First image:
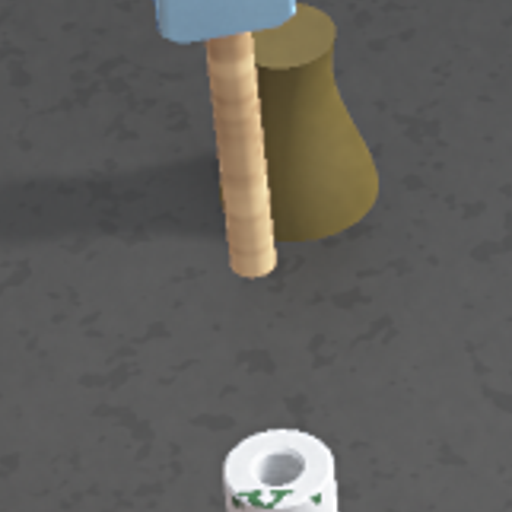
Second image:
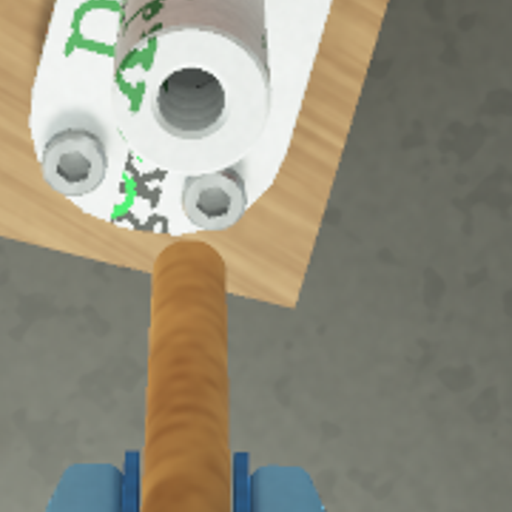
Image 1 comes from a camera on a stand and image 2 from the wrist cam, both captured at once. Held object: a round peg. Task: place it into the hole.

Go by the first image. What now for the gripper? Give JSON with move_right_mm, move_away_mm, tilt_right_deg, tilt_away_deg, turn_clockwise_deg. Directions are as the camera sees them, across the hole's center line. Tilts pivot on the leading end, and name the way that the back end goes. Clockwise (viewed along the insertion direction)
{"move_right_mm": 0.2, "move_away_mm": 0.0, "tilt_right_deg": 0, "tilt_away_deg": 0, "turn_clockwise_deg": 0}
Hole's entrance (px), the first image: [277, 466]
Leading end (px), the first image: [253, 266]
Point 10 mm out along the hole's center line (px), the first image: [270, 406]
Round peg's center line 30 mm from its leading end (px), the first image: [231, 61]
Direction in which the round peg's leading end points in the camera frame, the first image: [-0.02, 0.75, 0.66]
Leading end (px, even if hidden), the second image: [189, 269]
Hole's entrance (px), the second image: [191, 101]
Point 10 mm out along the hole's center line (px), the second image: [190, 148]
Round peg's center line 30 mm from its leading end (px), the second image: [186, 497]
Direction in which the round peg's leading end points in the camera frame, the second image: [0.00, -0.27, 0.96]
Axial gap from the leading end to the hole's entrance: 32.3 mm
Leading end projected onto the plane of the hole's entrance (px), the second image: [191, 99]
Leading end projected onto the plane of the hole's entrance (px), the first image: [275, 466]
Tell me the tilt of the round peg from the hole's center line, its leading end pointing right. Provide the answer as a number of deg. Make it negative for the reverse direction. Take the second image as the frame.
0
